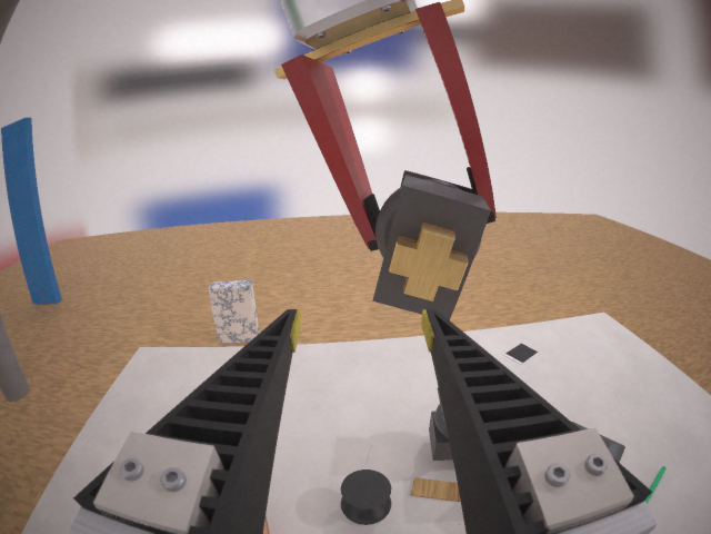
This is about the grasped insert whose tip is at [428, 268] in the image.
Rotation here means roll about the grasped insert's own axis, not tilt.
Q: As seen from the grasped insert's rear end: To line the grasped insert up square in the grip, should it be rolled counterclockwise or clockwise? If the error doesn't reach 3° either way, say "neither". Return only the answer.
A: Clockwise
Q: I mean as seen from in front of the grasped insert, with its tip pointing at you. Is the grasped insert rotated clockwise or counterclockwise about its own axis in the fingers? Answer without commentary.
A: Clockwise
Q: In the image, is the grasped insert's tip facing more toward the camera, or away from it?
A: Toward
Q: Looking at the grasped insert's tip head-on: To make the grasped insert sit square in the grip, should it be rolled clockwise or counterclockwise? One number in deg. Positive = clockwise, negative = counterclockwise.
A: -31.9
